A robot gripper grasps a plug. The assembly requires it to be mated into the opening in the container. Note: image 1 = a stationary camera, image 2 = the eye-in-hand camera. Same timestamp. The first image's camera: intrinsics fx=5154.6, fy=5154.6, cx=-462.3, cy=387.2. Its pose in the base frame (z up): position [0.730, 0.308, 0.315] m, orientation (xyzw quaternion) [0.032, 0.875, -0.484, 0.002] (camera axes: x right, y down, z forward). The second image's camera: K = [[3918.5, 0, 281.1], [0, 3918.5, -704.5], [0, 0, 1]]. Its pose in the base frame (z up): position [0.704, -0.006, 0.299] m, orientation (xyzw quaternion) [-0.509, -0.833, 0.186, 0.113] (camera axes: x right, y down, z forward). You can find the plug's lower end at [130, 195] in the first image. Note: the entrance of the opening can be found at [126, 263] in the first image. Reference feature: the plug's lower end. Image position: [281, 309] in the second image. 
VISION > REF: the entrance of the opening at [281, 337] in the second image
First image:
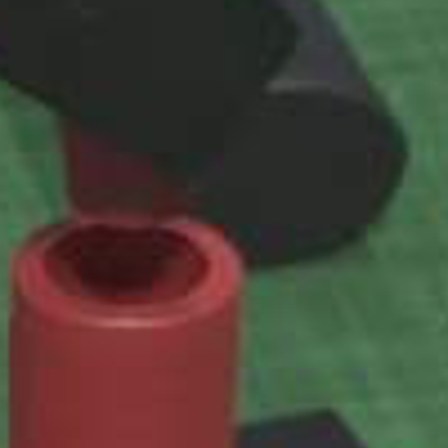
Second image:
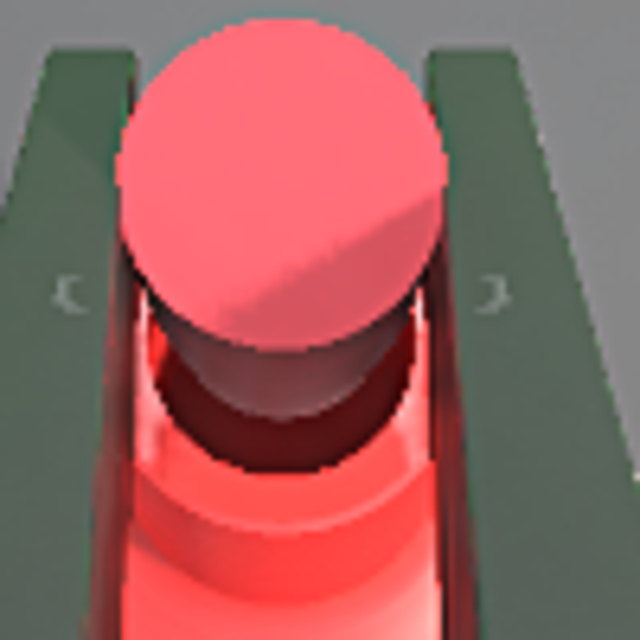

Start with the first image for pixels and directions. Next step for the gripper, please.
It's lined up and straight, so push it straight in.
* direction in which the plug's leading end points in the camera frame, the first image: [0.03, 0.85, 0.53]
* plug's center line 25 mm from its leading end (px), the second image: [281, 185]
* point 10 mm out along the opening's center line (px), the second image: [281, 295]
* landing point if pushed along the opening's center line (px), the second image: [281, 333]
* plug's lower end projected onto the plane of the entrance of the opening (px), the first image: [128, 262]
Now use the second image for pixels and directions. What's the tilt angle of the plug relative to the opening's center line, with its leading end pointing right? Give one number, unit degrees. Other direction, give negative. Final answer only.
0
